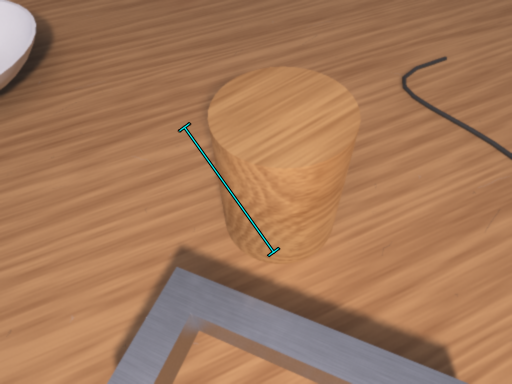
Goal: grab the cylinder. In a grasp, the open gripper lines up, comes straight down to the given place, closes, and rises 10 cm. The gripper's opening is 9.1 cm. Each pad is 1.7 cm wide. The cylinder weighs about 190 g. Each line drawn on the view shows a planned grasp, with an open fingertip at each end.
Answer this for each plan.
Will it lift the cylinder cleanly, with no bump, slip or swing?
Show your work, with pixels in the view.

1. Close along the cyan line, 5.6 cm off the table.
Open fingertips: (184, 127) and (273, 252)
Way in: clear.
The fingers overlap it by 2.8 cm from their tips.
They meet a corner or a slope.
That's too steep for friction to hold.
Answer: No.
